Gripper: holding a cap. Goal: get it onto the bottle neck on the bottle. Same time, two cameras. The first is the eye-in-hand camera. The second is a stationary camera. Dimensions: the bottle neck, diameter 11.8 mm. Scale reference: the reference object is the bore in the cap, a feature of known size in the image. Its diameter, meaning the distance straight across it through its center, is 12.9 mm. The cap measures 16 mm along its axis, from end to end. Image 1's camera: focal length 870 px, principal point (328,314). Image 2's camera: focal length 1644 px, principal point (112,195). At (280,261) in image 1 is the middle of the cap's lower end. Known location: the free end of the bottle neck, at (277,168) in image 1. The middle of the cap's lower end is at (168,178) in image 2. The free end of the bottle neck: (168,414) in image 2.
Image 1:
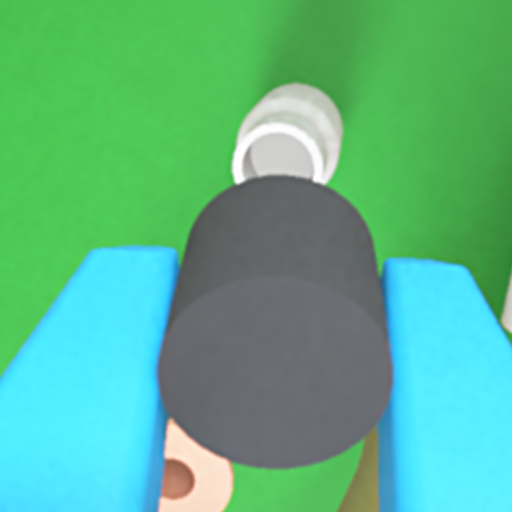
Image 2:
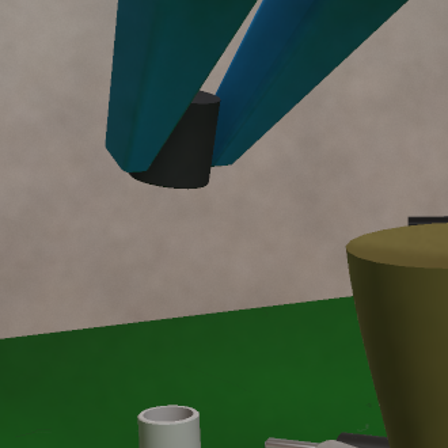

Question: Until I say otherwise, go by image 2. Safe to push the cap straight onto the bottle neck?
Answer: Not yet. Swing the cap's tail end 10° to the left and 5° away from the viewer, pivoting on its leading end. Shift the cap 2 mm to the left and 4 mm toward the viewer. Then push it straight on.
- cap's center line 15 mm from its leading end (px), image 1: (276,368)
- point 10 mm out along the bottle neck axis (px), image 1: (269,185)
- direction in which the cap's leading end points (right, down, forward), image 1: [-0.03, -0.52, 0.85]
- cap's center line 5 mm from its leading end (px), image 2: (171,152)
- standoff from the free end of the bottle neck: 45 mm
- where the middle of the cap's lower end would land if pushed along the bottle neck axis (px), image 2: (180,406)
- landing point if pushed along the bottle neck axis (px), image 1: (314,157)
